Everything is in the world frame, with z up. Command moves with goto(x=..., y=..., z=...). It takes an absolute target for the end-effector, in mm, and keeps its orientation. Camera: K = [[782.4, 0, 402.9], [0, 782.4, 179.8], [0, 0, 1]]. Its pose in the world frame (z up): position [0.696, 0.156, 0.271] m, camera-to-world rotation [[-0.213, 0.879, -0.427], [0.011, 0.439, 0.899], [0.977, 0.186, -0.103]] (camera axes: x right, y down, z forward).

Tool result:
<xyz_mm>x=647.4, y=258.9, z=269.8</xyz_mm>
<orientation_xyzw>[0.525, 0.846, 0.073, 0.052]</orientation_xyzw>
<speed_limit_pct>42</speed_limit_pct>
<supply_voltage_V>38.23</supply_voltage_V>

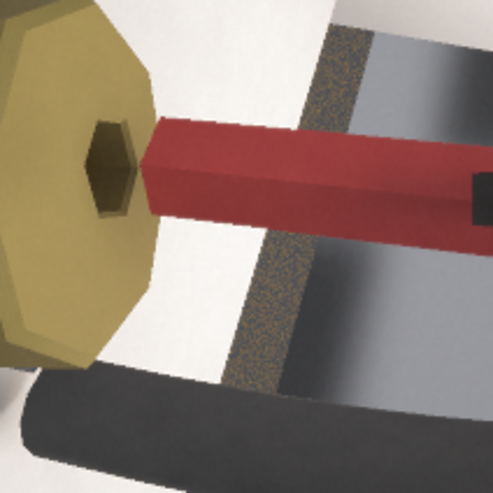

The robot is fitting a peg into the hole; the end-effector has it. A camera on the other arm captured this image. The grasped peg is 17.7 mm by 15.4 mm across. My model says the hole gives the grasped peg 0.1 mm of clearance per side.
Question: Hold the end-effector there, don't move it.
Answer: goto(x=647.4, y=258.9, z=269.8)
